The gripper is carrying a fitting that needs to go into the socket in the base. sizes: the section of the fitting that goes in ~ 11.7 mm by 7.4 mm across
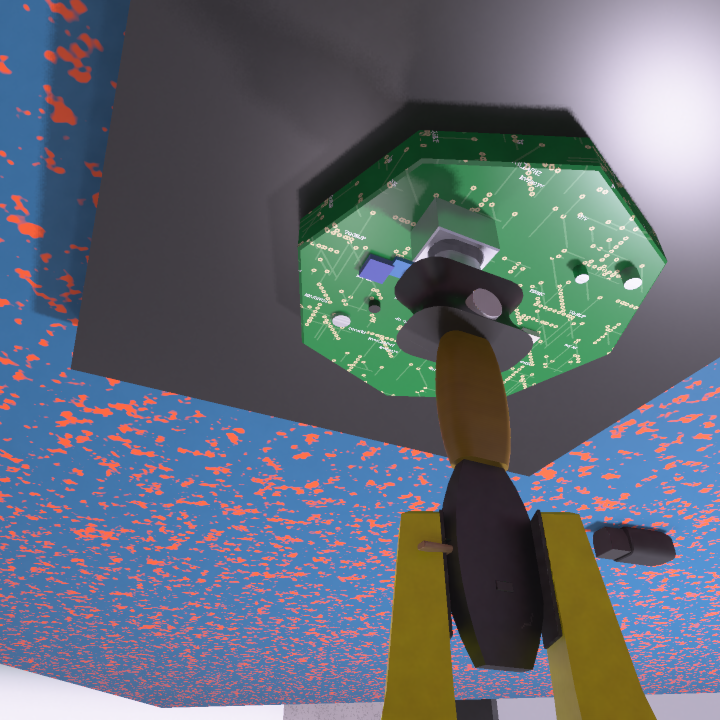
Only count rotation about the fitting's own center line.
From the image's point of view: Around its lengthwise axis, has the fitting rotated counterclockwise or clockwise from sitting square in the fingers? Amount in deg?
Clockwise, 25.2°
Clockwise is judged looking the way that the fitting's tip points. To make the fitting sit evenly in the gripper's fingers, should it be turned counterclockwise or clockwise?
Counterclockwise
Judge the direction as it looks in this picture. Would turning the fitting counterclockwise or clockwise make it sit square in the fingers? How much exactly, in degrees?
Counterclockwise, 25.2°
